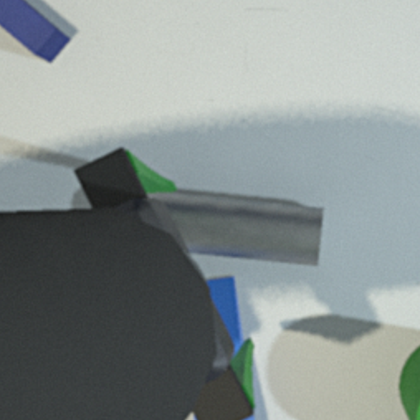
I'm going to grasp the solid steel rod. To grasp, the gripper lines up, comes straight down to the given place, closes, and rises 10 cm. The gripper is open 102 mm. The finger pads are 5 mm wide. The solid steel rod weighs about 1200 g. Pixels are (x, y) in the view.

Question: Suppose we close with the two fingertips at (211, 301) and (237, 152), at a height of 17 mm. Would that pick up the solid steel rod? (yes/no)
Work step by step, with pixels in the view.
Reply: Way in: clear.
The fingers overlap it by 22 mm from their tips.
Width at the pads: 39 mm
Once gripped, the pads press on it head-on.
Weight: about 1200 g
Center of mass: (228, 227), 3 mm horizontally from the middle of where it's gripped
The pads can hold that.
Answer: yes
